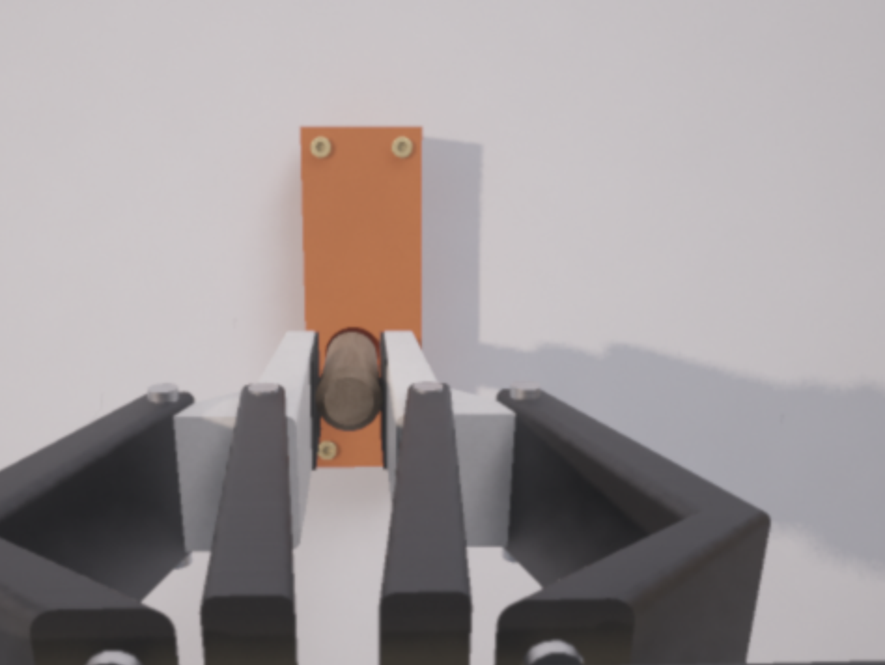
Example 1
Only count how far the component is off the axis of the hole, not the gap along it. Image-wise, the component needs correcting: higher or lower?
Lower
